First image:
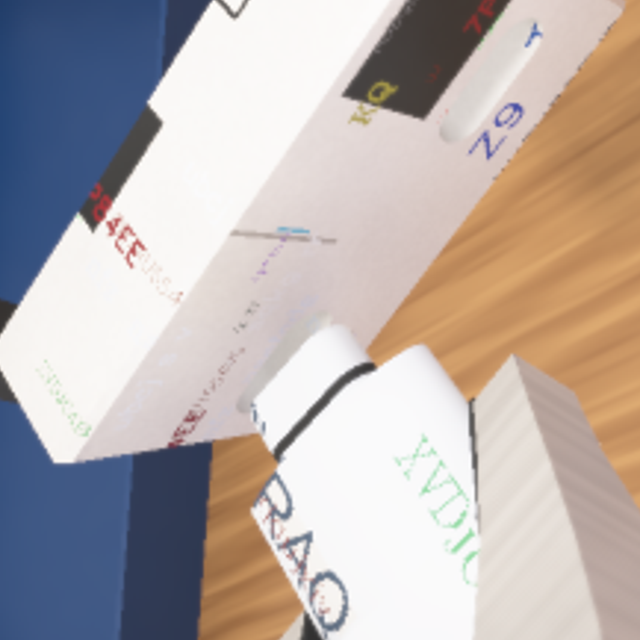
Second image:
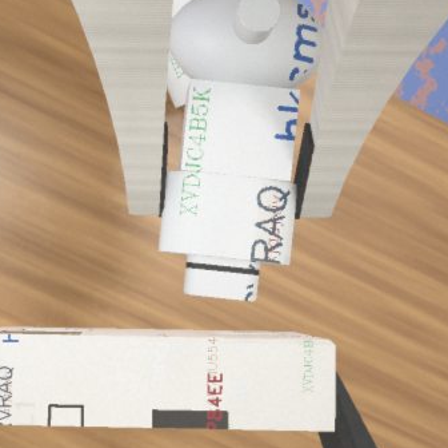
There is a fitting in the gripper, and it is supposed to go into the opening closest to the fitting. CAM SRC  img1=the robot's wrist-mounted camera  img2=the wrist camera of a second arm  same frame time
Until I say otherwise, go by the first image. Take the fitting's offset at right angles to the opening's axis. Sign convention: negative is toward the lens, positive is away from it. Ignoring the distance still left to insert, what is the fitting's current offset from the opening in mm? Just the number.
-12
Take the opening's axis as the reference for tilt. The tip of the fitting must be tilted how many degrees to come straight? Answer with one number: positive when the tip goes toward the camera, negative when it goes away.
-2°
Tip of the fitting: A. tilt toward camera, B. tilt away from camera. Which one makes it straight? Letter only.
B
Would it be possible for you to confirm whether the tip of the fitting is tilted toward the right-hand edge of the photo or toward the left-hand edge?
It is tilted toward the right-hand edge.
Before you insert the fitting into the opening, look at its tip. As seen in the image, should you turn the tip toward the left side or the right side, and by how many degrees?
The left side, 5 degrees
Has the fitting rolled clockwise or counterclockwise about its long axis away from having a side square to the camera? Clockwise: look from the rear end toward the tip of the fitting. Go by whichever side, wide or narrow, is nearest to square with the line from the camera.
Counterclockwise
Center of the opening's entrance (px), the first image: (284, 363)
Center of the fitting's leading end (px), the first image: (297, 369)
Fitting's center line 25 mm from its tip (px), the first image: (444, 598)
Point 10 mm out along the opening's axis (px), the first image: (336, 430)
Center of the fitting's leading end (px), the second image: (219, 297)
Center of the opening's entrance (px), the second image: (247, 333)
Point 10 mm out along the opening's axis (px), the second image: (248, 283)
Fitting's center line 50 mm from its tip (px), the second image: (247, 37)
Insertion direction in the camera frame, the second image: [-0.02, 1.00, -0.03]
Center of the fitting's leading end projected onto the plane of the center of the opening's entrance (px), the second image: (219, 335)
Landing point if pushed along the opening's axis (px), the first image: (258, 319)
